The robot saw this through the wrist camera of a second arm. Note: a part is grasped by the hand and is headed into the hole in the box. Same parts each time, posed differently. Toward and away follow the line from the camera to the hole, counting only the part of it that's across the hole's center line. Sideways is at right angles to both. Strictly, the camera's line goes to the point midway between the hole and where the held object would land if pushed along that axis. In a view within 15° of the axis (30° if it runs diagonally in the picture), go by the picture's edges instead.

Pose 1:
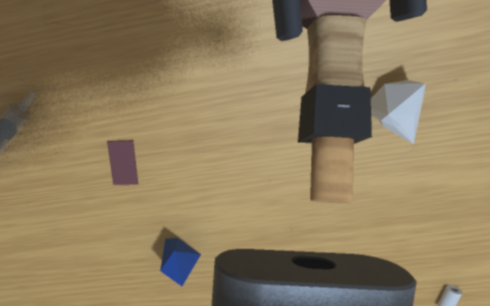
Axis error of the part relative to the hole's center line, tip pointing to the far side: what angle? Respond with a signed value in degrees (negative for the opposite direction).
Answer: -16
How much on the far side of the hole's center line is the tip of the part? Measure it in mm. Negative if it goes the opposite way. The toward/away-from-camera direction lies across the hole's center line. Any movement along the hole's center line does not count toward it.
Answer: -5.4
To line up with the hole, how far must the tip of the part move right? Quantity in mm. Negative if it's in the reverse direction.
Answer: -2.1
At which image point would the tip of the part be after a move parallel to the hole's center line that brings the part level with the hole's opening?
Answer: (322, 273)
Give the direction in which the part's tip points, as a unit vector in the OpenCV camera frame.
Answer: [-0.07, 0.99, -0.10]

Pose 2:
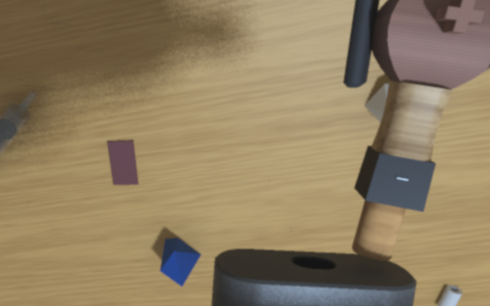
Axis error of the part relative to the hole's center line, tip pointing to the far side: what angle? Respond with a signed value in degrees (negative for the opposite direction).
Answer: 0
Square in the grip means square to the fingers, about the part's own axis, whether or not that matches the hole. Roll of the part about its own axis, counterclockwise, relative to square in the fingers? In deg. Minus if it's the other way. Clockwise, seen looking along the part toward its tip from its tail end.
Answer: 19
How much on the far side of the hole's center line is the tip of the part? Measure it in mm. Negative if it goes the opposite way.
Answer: 5.1
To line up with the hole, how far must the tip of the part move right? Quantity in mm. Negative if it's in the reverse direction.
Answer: -11.2
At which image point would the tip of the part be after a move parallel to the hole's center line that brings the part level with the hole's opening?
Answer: (369, 264)
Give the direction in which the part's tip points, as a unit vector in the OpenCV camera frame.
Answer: [-0.15, 0.96, 0.24]
